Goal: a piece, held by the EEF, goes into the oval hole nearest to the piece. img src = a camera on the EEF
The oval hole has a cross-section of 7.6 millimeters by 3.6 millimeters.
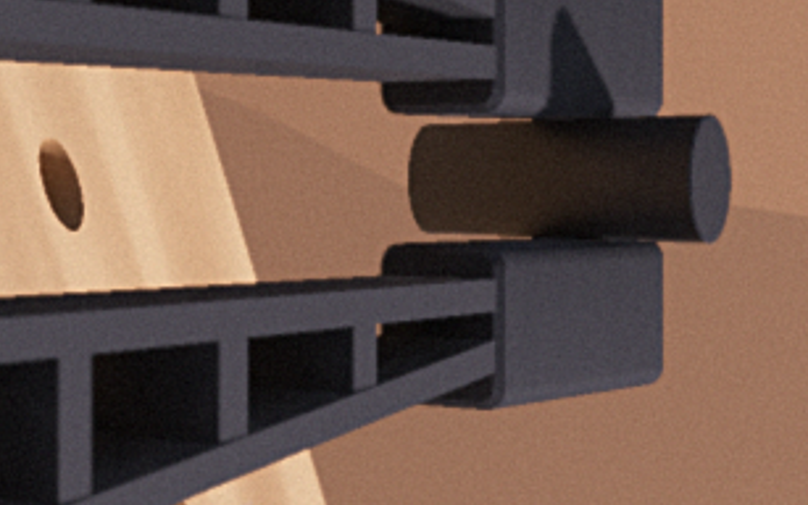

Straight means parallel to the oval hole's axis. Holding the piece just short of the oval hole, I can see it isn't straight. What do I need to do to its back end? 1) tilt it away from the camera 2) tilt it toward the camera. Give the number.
1
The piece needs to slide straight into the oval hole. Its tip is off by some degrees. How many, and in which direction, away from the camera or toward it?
16.2 degrees, away from the camera.
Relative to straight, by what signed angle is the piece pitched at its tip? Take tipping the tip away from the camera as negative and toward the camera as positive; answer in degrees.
-16.2°
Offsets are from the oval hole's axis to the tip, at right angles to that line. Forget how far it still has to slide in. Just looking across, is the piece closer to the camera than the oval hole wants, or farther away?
farther away
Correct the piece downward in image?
No
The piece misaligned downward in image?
Yes
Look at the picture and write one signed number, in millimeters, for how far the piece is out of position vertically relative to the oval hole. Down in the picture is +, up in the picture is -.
+3.0 mm
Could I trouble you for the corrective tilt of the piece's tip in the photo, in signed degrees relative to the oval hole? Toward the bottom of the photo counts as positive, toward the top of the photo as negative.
+3.8°
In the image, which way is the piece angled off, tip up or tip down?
Tip up
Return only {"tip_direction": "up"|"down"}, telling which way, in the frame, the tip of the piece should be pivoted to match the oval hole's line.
{"tip_direction": "down"}
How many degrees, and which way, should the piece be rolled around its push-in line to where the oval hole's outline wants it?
19.1° counterclockwise.
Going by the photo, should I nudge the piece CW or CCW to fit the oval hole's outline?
Nudge it 19.1° CCW.
